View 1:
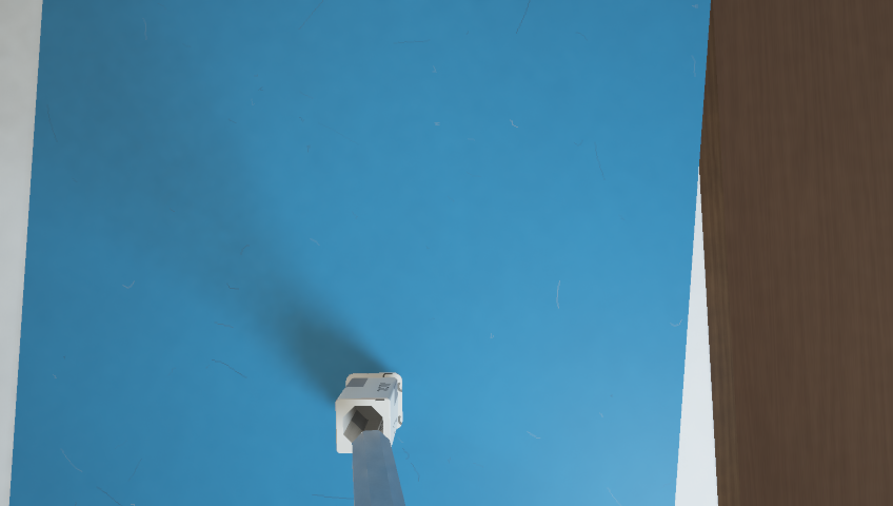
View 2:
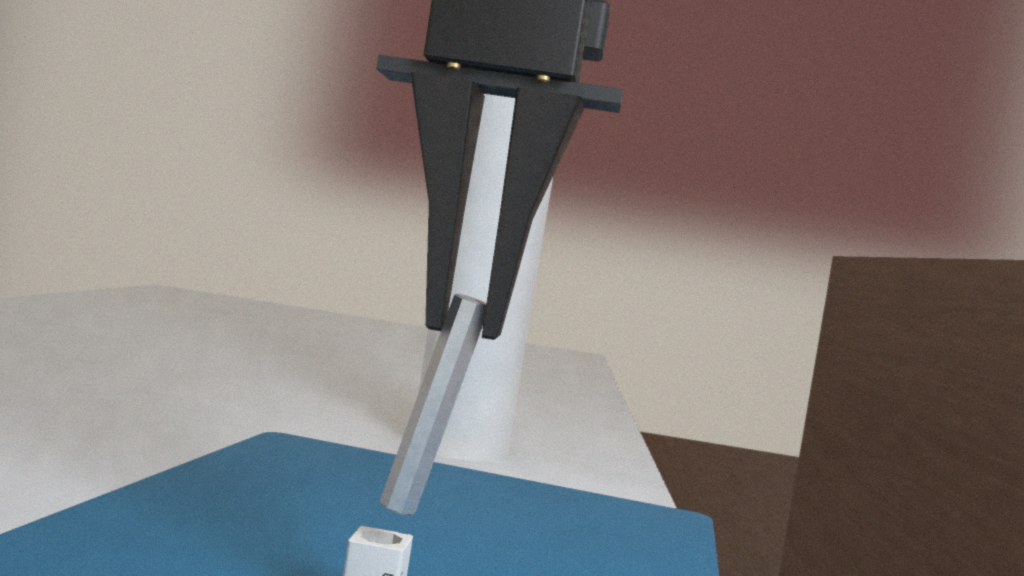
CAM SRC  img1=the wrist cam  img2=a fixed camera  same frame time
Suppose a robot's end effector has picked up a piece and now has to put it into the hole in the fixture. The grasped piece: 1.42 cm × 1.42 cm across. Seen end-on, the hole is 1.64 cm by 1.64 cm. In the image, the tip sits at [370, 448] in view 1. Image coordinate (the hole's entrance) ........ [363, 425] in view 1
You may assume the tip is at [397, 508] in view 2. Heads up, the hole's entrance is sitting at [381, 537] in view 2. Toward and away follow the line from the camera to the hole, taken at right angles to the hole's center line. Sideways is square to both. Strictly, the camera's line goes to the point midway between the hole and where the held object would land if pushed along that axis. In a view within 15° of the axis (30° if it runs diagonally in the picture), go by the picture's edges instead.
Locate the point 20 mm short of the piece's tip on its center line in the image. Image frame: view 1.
[374, 470]
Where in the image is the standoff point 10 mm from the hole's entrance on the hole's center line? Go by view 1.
[359, 434]
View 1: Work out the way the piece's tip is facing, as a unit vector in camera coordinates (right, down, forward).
[-0.19, 0.00, 0.98]
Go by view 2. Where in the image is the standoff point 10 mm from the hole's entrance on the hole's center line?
[385, 513]
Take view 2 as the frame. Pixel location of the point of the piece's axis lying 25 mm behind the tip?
[418, 449]
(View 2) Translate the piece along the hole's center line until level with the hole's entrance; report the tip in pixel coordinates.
[392, 542]
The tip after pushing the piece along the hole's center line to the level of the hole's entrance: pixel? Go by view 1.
[375, 435]
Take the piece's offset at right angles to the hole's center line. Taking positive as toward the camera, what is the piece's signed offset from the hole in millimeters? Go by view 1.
-1.5 mm
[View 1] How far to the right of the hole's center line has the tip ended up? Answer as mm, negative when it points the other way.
6.2
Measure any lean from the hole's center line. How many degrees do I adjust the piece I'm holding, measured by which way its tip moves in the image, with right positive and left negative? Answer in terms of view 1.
10°
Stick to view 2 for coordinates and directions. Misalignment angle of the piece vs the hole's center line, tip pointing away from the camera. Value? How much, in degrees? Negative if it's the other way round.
2
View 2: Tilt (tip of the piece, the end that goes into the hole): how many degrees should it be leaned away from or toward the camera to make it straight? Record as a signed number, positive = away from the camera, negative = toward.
-2°
